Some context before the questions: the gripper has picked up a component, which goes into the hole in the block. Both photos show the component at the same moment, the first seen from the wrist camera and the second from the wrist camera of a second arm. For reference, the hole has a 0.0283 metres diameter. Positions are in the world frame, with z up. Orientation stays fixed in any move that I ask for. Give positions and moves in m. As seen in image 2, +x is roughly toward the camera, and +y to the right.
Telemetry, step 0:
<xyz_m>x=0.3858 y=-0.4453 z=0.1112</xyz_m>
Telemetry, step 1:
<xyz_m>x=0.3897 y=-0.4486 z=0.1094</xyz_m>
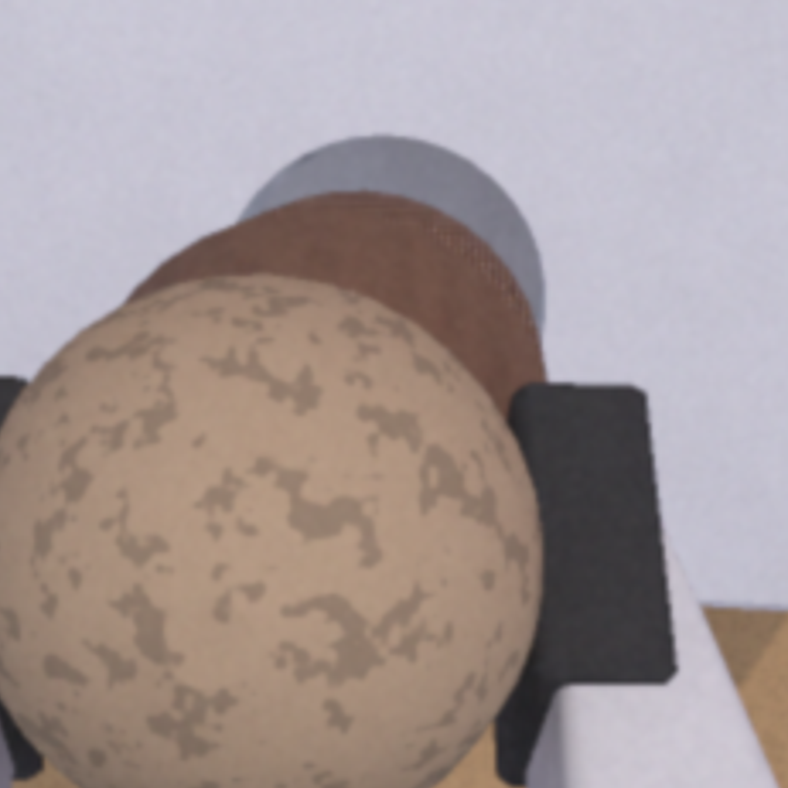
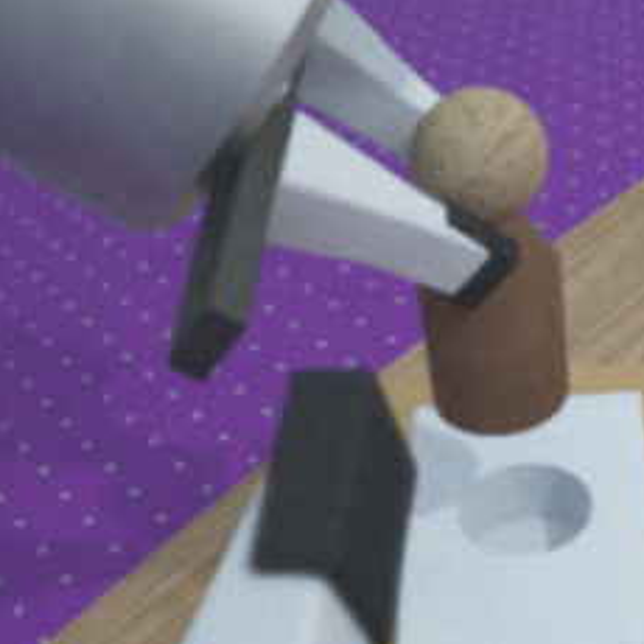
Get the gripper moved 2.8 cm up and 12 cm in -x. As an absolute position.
x=0.2697 y=-0.4486 z=0.1374
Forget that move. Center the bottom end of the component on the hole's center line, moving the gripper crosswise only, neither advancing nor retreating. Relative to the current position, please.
x=-0.0004 y=0.0022 z=0.0000
